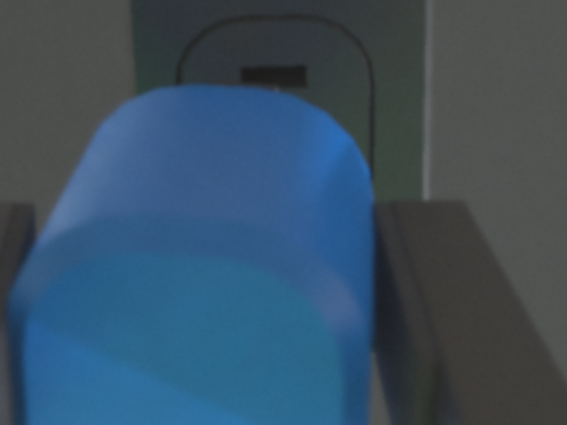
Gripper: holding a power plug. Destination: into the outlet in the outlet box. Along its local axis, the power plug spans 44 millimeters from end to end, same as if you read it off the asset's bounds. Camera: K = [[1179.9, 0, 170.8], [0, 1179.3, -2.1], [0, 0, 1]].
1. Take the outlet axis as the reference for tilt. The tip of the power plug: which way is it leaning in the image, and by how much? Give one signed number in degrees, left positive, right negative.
-6°
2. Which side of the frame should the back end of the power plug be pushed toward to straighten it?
Right
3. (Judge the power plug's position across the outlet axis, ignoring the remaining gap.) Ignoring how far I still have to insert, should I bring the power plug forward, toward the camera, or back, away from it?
I should bring it back.
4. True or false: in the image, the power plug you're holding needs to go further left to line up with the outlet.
False
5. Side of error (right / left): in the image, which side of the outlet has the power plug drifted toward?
Left
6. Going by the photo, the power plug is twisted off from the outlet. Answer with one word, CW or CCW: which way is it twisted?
CW
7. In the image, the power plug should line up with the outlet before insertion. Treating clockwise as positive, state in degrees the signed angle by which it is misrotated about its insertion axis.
+2°
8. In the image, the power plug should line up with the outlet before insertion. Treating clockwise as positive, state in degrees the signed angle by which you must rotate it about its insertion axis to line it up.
-2°
